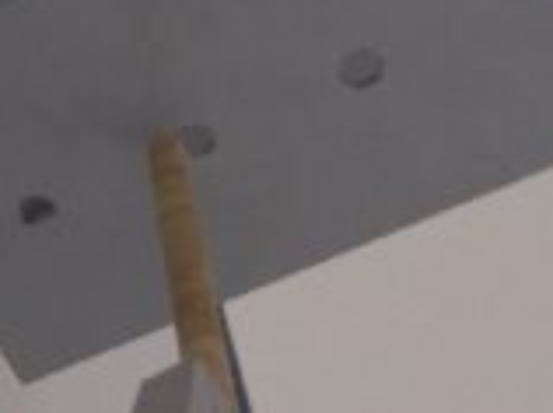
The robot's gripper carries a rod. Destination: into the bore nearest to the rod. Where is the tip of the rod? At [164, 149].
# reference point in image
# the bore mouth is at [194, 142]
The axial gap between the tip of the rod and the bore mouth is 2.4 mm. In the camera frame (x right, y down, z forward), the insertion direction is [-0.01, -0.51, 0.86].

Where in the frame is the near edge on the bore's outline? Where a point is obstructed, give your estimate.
[192, 125]
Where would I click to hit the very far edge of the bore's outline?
[197, 158]
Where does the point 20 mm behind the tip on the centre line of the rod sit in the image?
[180, 233]
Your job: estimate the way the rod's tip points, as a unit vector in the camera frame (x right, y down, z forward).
[-0.02, -0.45, 0.89]
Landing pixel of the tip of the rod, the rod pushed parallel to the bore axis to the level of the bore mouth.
[163, 139]
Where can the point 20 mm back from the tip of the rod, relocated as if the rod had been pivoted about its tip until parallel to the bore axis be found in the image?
[176, 246]
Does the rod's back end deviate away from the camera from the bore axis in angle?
no
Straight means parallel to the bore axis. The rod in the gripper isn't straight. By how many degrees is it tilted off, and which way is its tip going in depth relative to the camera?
4°, tip away from the camera
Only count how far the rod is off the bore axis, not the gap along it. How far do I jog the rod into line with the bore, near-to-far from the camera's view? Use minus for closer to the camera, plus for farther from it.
+1.0 mm
